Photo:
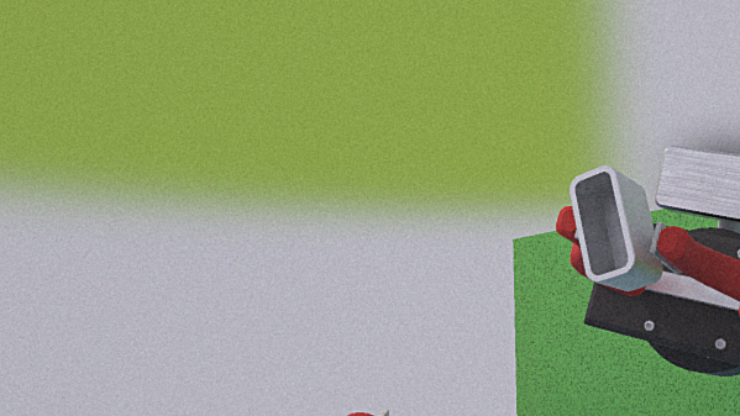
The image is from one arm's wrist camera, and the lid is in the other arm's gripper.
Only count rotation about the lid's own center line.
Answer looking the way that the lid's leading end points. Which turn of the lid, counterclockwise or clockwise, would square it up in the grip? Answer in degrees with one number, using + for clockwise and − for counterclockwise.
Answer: -28.2
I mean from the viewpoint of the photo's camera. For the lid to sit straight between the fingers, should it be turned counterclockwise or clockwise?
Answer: clockwise
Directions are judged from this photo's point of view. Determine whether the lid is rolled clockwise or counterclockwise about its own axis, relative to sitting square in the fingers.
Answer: counterclockwise
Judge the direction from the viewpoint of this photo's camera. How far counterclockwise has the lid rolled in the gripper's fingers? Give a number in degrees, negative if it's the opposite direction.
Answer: 28.2
